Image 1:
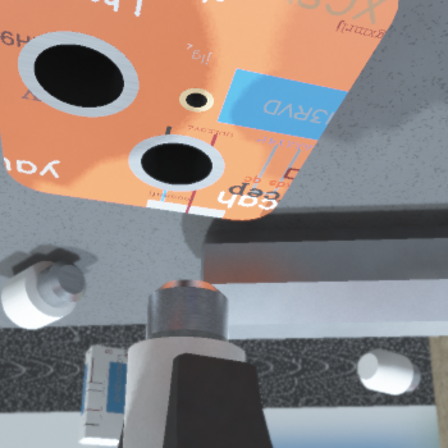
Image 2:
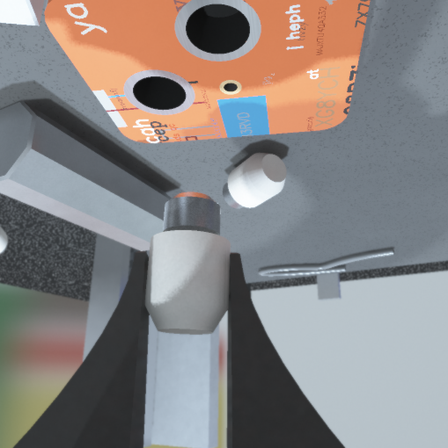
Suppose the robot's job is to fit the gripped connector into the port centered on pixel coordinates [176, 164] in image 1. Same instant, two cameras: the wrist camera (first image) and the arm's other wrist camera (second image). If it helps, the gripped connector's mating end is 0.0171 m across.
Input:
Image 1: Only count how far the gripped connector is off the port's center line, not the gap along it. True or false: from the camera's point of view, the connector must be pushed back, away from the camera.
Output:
True
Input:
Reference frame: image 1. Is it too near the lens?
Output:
Yes
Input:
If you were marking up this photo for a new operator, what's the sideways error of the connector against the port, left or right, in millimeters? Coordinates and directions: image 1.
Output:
Right, 3.8 mm
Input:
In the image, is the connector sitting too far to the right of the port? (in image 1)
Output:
Yes
